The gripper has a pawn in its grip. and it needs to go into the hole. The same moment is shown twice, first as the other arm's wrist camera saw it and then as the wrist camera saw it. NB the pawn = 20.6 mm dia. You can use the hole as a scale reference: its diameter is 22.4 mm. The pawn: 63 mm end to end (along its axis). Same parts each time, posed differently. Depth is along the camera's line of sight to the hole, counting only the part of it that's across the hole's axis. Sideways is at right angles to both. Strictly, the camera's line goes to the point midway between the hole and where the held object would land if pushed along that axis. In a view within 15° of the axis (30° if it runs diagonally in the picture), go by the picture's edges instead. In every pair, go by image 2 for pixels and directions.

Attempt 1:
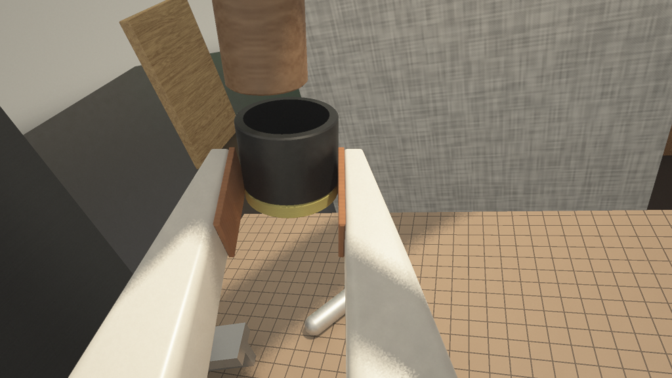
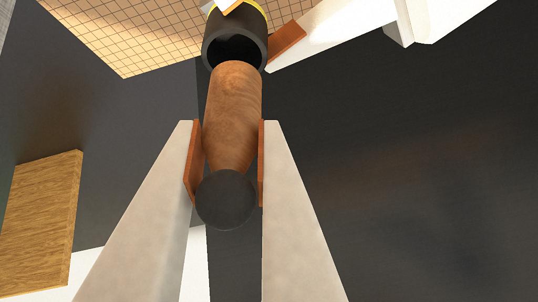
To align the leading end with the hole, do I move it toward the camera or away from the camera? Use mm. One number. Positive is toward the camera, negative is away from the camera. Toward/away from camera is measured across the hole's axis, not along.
5
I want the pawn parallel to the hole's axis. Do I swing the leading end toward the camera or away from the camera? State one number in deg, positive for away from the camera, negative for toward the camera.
0
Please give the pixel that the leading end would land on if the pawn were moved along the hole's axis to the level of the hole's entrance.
(237, 66)

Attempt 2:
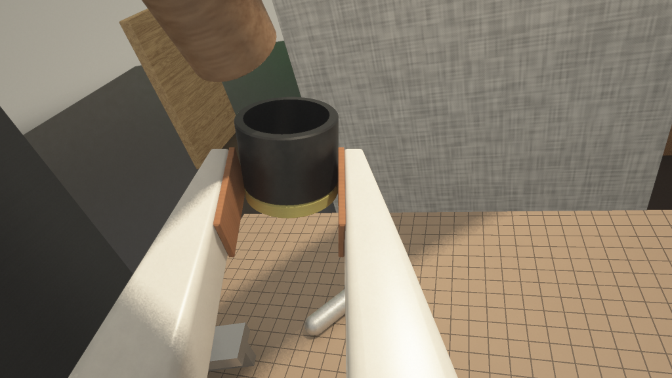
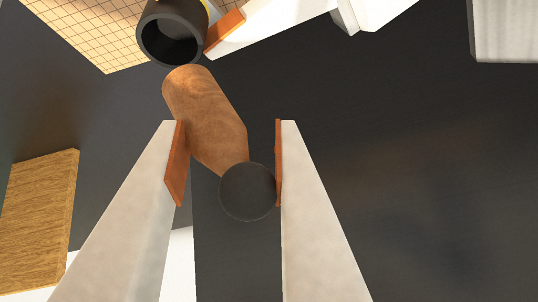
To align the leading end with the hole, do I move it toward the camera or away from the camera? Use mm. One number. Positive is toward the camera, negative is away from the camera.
3
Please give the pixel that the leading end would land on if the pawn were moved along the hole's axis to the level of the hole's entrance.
(193, 57)
